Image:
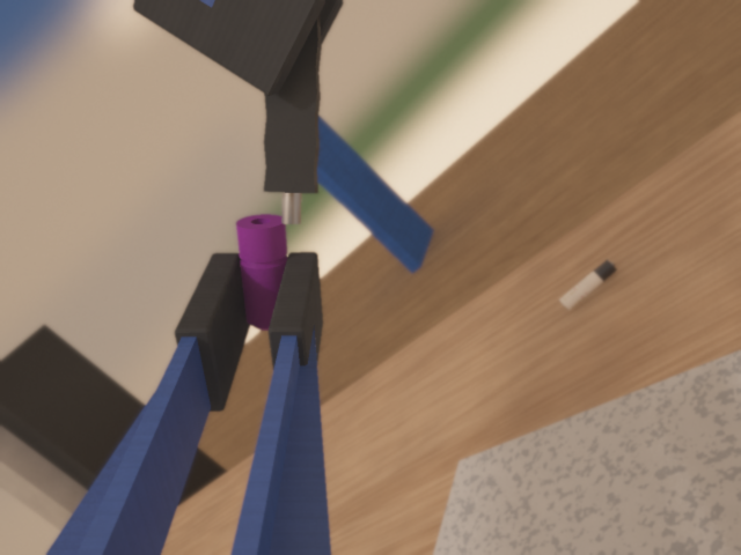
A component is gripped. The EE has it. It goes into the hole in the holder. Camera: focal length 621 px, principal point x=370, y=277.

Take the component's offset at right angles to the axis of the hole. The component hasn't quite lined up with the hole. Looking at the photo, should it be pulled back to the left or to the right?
It should be pulled back to the left.
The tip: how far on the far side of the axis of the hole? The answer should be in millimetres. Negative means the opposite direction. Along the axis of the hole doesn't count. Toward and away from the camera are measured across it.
-5.0
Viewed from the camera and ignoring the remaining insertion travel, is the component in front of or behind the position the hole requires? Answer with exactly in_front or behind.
in_front
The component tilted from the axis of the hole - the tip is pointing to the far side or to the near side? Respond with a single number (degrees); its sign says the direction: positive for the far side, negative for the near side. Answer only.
-14
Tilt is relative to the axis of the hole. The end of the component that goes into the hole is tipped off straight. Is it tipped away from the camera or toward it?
toward
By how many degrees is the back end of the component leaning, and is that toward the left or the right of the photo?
5°, toward the right.
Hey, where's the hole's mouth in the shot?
x=260, y=221
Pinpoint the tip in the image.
x=291, y=223
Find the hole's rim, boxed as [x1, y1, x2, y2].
[250, 218, 270, 224]
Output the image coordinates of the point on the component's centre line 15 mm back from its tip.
x=292, y=148
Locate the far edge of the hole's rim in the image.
x=260, y=218
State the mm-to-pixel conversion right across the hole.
4.8
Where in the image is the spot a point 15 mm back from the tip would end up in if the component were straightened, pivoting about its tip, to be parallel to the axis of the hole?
x=285, y=150
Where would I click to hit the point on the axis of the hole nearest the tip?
x=260, y=218
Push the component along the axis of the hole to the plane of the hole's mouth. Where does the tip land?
x=291, y=226
